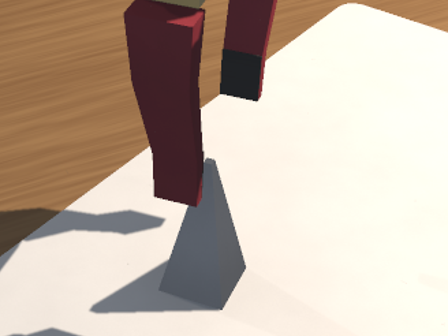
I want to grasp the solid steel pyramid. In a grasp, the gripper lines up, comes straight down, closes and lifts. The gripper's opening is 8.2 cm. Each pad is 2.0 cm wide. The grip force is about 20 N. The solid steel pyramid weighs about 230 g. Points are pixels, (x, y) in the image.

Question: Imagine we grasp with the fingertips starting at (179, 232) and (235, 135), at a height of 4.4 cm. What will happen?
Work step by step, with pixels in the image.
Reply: Way in: clear.
The fingers overlap it by 2.7 cm from their tips.
Width at the pads: 1.4 cm
Once gripped, the pads press on it about 10° from head-on.
Weight: about 230 g
Center of mass: (204, 248), 0.2 cm horizontally from the middle of where it's gripped
The pads can hold that.
Answer: It's held firmly, and lifts cleanly.
